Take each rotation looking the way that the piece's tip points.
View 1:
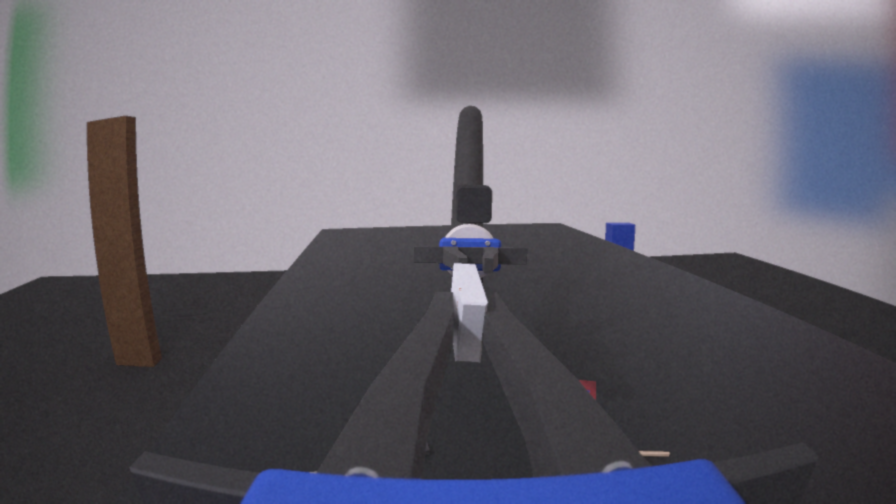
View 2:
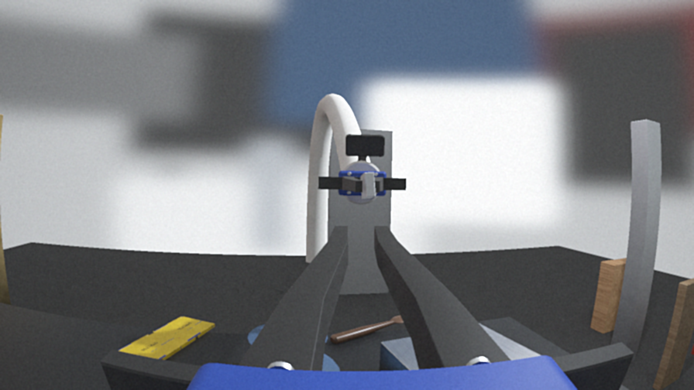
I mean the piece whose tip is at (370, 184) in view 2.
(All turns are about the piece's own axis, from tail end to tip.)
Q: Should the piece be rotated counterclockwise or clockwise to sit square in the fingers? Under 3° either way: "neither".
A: Counterclockwise
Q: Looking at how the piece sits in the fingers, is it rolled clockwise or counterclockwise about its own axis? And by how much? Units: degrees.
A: 5° clockwise
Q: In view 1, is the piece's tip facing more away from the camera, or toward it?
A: Away
